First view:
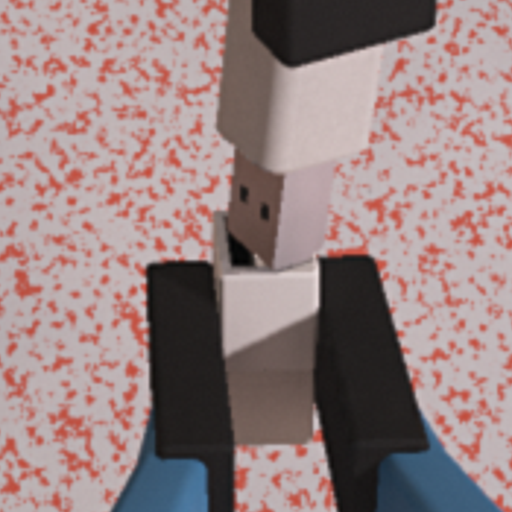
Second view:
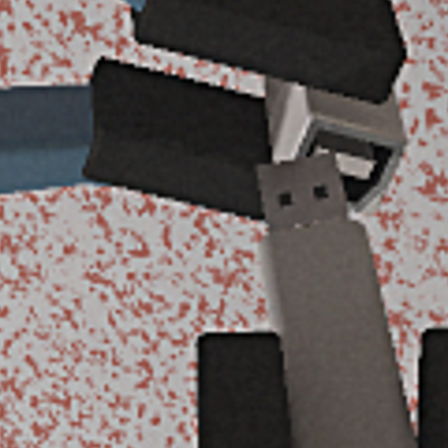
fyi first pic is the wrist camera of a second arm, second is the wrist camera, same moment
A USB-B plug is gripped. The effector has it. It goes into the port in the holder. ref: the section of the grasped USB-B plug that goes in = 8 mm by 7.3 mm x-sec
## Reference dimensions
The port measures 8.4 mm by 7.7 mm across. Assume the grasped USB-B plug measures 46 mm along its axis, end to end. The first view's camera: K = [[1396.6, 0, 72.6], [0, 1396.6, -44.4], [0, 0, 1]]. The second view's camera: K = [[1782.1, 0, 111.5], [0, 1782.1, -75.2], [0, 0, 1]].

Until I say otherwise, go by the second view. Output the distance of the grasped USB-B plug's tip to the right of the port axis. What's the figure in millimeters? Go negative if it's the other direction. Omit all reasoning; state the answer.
-4.5
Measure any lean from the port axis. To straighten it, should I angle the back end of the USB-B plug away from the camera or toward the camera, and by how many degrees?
Toward the camera, 7 degrees
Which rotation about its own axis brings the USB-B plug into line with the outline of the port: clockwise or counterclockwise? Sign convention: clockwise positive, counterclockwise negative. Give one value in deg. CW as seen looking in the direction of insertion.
30
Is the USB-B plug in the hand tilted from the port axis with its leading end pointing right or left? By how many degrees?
1° left
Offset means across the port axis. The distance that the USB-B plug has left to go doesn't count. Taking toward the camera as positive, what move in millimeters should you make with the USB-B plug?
-1.5 mm
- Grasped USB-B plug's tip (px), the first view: (277, 242)
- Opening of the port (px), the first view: (263, 240)
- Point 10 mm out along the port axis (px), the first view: (265, 163)
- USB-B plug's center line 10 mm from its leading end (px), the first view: (288, 157)
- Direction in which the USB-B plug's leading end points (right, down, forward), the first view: [-0.05, 0.92, 0.39]
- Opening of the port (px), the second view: (342, 167)
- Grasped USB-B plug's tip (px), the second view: (300, 183)
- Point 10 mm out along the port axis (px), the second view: (354, 227)
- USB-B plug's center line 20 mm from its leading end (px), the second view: (329, 331)
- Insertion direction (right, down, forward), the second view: [0.00, -0.46, 0.89]
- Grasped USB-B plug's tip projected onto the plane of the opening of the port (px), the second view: (297, 162)
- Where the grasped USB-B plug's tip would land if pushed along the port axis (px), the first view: (277, 269)
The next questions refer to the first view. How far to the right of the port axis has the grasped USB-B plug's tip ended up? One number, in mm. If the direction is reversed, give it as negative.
1.4
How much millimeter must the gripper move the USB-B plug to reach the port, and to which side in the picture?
1.4 mm to the left
